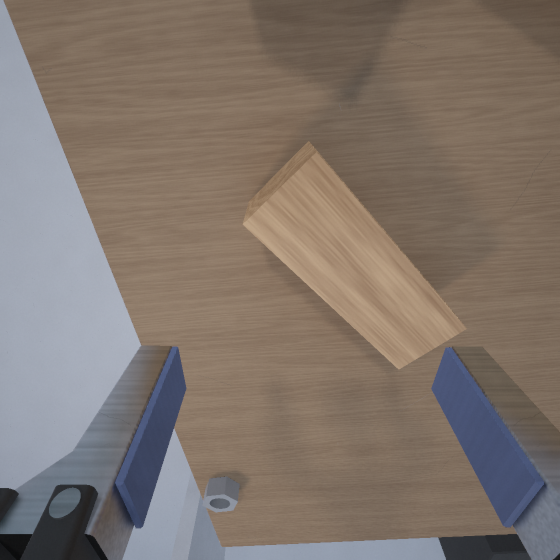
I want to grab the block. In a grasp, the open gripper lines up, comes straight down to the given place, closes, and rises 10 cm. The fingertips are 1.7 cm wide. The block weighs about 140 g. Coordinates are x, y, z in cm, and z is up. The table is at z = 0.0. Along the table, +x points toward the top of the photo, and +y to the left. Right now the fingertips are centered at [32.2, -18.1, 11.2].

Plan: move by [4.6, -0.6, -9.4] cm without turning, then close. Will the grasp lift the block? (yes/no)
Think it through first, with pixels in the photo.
Open fingertips: [232, 154] and [389, 156]
Their height above the table: 1.8 cm
Way in: clear.
The fingers overlap it by 2.0 cm from their tips.
They meet a corner or a slope.
That's too steep for friction to hold.
Answer: no
